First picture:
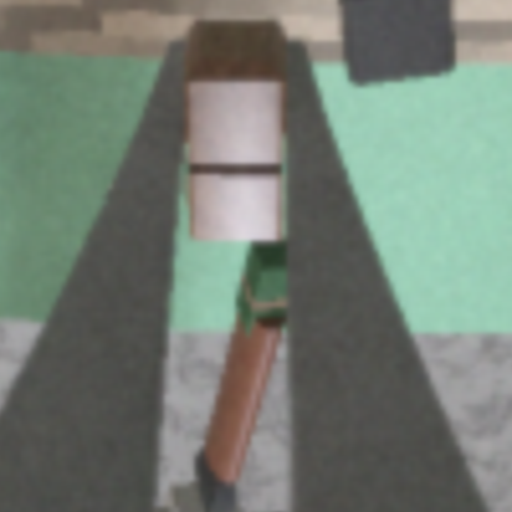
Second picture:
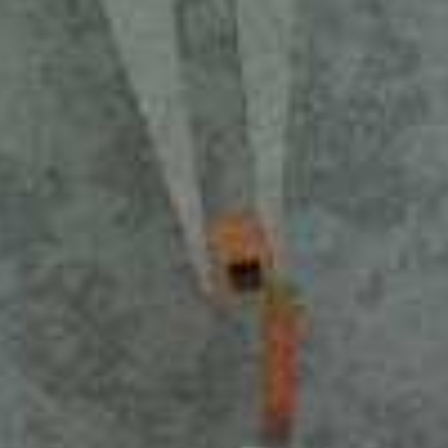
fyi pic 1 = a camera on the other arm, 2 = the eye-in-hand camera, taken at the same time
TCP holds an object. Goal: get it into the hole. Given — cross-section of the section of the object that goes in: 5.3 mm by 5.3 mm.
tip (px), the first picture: (277, 252)
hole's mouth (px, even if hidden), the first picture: (237, 211)
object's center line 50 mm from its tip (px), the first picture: (215, 483)
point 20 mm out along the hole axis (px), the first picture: (239, 331)
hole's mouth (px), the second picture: (245, 276)
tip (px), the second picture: (279, 297)
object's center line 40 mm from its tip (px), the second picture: (275, 418)
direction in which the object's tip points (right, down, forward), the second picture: [0.00, -0.40, 0.92]
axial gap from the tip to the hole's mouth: 8.2 mm
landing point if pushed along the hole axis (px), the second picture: (272, 281)
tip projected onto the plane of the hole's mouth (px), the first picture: (278, 201)
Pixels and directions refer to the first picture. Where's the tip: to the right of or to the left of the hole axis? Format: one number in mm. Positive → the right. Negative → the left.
4.6
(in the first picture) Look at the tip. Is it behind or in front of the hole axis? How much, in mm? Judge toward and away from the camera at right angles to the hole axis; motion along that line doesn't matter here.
behind, 1.7 mm
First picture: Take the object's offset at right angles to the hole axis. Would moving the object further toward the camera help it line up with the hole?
Yes
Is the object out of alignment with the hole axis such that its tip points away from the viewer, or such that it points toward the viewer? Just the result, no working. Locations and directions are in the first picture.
toward
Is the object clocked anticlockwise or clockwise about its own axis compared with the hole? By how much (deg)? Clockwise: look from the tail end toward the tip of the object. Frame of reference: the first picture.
Hard to tell from this view: probably between 39° clockwise and 1° clockwise. A closer look or another angle would help.
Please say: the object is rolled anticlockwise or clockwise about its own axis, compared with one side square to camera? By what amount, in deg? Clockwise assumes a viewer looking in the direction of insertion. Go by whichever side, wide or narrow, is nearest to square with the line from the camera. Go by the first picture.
Unclear from this view: somewhere between 38° clockwise and 2° anticlockwise. I'd look again from closer, or from another side.
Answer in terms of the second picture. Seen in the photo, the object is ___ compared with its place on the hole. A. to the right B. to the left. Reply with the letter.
A
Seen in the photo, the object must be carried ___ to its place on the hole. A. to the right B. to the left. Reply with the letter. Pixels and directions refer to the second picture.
B
